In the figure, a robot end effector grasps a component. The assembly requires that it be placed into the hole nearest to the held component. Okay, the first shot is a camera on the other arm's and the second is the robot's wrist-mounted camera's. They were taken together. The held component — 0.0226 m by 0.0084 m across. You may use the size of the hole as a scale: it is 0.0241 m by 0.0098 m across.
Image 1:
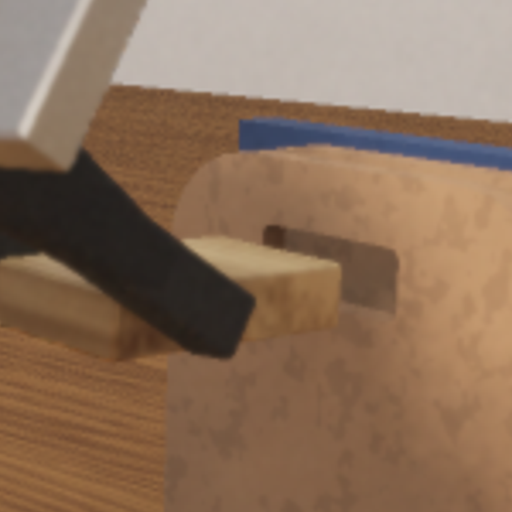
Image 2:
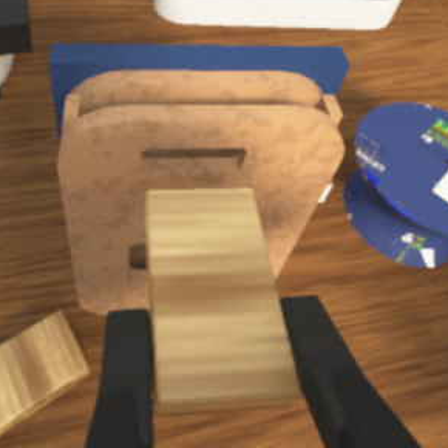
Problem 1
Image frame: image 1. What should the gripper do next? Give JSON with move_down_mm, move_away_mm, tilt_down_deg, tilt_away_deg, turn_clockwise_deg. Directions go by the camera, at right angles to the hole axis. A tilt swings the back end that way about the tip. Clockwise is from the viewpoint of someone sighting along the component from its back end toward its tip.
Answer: {"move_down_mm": 0.0, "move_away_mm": 0.0, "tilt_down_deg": 2, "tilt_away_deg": 1, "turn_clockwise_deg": -1}
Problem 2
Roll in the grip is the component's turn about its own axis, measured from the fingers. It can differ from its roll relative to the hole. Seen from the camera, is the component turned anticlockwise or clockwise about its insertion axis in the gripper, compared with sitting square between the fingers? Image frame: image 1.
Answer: Clockwise
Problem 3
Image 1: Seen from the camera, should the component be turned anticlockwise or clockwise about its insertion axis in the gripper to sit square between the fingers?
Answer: Anticlockwise
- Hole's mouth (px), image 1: [327, 271]
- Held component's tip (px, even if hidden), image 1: [276, 280]
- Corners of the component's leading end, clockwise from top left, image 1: [219, 239], [340, 267], [337, 323], [216, 292]
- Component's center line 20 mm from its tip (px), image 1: [162, 295]
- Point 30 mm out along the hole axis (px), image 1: [159, 300]
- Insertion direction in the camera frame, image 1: [0.79, -0.09, 0.60]
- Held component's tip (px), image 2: [197, 198]
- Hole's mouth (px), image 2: [193, 161]
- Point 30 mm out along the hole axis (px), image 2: [210, 296]
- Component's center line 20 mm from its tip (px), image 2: [211, 292]
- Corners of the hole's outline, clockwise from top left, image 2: [141, 149], [248, 147], [240, 172], [140, 174]
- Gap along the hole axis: 9.6 mm
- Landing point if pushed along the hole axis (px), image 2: [193, 161]
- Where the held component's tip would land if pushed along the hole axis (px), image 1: [327, 271]
